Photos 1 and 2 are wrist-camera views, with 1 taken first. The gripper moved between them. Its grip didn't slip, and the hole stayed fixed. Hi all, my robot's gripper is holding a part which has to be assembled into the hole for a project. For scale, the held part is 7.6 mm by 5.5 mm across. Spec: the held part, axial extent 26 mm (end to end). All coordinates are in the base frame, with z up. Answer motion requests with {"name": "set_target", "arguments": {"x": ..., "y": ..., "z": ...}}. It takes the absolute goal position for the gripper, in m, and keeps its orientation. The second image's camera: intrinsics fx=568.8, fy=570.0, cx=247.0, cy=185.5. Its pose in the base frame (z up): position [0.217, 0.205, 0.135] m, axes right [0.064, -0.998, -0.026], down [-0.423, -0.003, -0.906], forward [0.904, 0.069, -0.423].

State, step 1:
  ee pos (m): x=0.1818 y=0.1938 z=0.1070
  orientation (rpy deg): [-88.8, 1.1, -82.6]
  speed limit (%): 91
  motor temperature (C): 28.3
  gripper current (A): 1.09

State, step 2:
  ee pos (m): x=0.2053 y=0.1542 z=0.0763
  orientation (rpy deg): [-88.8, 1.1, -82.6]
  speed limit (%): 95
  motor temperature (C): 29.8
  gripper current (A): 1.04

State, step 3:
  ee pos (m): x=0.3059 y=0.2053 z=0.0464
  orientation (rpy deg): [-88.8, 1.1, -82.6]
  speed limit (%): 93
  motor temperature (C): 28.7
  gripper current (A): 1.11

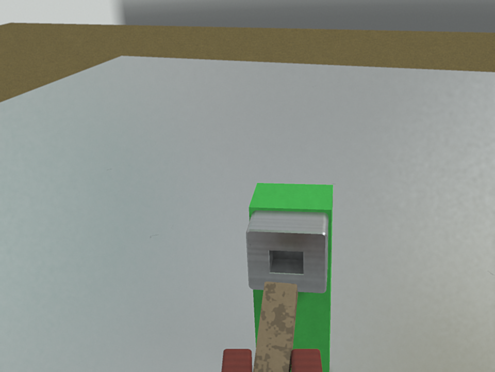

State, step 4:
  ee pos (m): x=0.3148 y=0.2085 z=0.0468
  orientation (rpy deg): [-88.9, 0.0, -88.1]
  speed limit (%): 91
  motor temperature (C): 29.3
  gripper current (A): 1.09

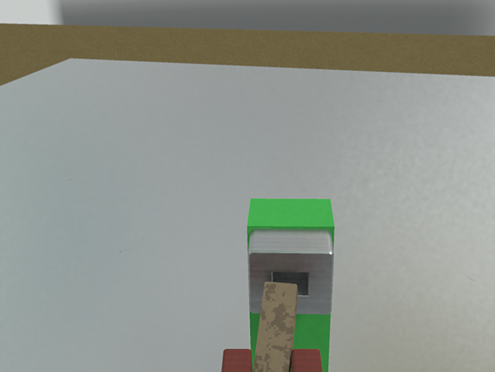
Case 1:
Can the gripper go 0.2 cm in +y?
{"name": "set_target", "arguments": {"x": 0.3148, "y": 0.2105, "z": 0.0468}}

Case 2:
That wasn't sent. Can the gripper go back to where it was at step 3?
{"name": "set_target", "arguments": {"x": 0.3059, "y": 0.2053, "z": 0.0464}}
